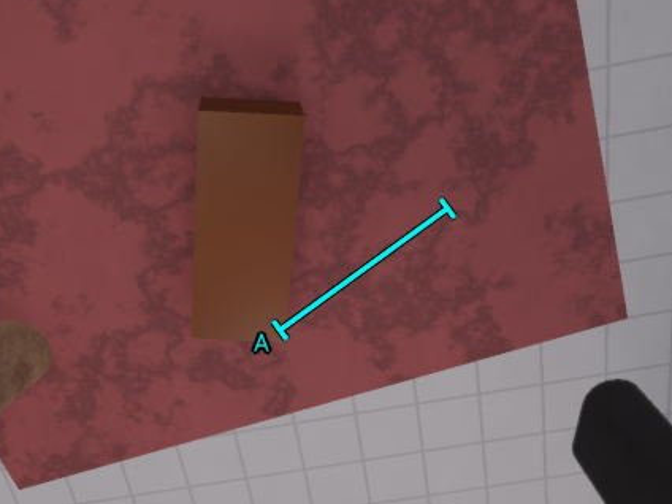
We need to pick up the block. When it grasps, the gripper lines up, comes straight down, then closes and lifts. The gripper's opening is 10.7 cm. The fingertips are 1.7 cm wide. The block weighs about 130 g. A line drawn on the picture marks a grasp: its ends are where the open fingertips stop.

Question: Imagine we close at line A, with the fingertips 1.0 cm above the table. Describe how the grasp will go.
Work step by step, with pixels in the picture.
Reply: Open fingertips: [280, 330] and [447, 208]
Way in: a finger hits the block at [269, 340].
Answer: A finger hits the block on the way in.
